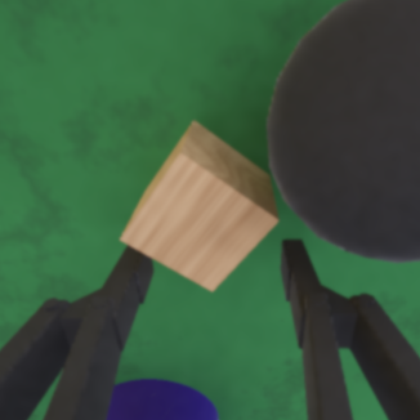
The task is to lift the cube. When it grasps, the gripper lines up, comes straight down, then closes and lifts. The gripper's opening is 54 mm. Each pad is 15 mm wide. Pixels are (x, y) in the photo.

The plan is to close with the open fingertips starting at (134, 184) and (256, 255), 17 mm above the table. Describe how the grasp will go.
It's held firmly, and lifts cleanly.
